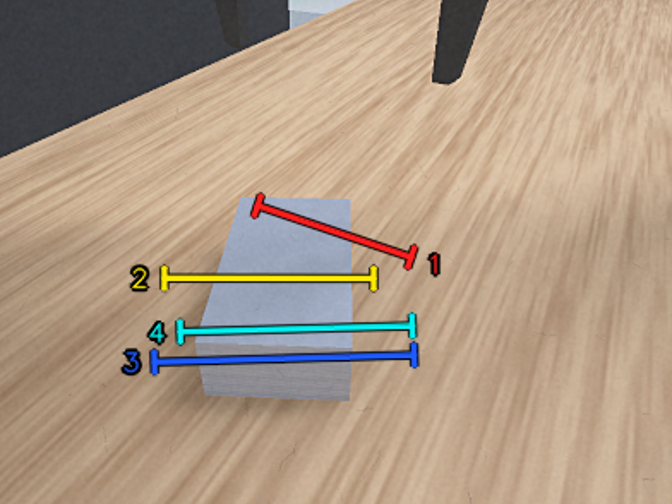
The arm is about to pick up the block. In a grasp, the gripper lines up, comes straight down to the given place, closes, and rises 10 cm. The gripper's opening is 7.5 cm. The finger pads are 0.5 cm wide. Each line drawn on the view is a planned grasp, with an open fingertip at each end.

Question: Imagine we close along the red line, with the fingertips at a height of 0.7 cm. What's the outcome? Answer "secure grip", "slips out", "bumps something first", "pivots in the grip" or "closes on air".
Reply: slips out
